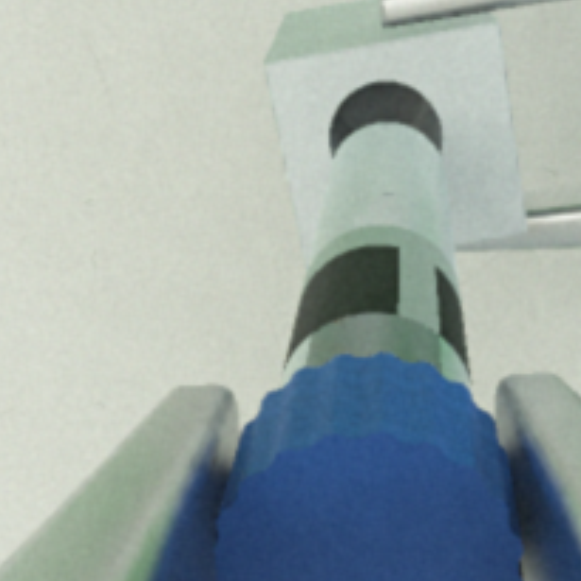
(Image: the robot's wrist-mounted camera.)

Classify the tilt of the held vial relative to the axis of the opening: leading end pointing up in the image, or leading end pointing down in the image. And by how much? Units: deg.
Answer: up, 1 degree

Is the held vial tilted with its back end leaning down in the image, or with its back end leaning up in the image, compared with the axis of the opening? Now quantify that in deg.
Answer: down, 1 degree

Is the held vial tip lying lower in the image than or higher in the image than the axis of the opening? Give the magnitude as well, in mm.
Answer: lower, 3 mm

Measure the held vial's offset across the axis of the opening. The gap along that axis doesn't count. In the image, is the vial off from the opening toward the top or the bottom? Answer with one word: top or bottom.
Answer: bottom

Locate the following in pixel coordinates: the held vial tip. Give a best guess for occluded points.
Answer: (387, 179)

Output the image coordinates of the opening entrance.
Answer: (385, 138)

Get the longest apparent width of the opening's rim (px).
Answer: 115 px

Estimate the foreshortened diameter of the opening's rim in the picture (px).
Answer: 113 px

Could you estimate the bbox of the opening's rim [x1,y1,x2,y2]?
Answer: [328, 80, 442, 195]

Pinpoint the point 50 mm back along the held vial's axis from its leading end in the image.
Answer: (382, 282)

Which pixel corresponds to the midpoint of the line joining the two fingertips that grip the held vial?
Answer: (367, 427)

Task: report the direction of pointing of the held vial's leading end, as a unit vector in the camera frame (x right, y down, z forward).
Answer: [0.00, -0.41, 0.91]

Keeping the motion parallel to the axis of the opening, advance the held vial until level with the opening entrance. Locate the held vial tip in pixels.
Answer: (384, 155)
